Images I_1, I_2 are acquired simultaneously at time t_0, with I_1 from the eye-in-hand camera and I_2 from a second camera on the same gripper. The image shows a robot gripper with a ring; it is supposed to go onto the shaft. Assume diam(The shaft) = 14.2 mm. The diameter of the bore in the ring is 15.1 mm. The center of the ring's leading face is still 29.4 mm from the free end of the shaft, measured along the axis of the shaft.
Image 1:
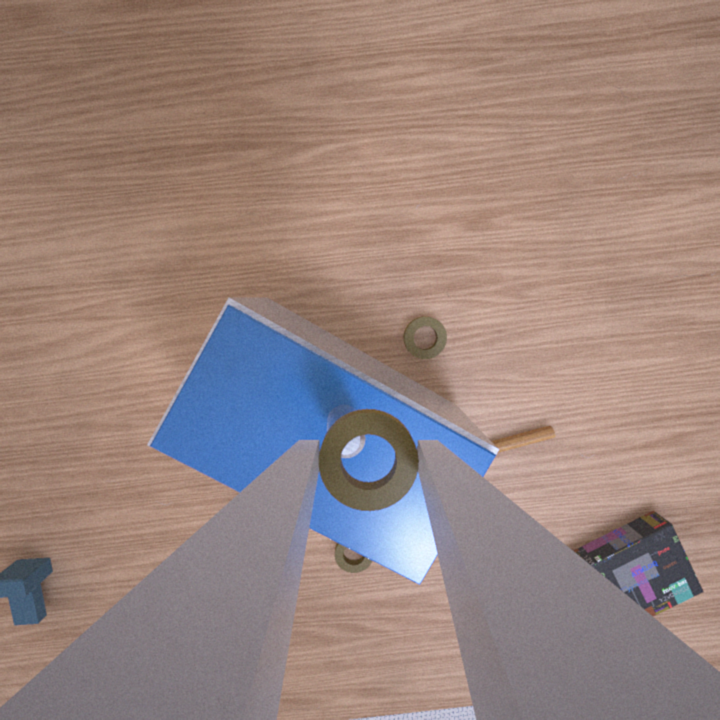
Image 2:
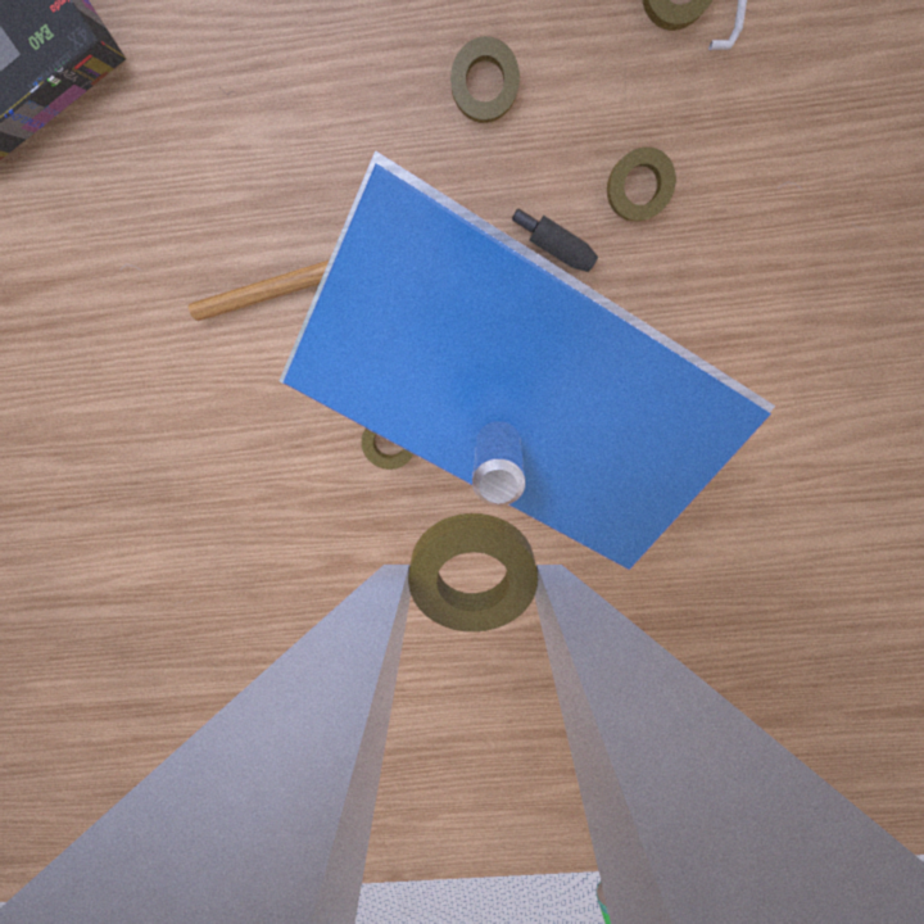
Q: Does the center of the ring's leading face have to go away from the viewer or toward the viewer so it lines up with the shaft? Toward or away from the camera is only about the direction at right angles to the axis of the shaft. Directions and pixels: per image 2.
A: Toward
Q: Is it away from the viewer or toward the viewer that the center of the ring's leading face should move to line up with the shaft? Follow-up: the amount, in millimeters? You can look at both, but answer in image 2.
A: Toward, 4 mm
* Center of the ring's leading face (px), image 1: (368, 455)
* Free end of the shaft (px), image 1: (345, 440)
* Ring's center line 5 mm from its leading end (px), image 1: (368, 461)
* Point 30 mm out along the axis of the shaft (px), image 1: (348, 470)
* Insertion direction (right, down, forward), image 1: [-0.06, -0.07, 1.00]
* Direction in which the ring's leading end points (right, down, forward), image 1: [0.00, -0.07, 1.00]
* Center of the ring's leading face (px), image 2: (472, 565)
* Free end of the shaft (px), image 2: (498, 486)
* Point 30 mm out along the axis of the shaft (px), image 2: (498, 552)
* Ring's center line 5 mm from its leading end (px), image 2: (473, 580)
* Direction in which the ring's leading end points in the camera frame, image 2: [0.00, -0.43, 0.90]
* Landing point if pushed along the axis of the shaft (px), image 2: (477, 499)
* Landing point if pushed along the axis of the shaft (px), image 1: (361, 429)
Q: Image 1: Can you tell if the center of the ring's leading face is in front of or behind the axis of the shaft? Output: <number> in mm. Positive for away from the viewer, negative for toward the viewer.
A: -3
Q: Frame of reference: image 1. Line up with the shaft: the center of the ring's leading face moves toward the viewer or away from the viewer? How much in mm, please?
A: Away, 3 mm
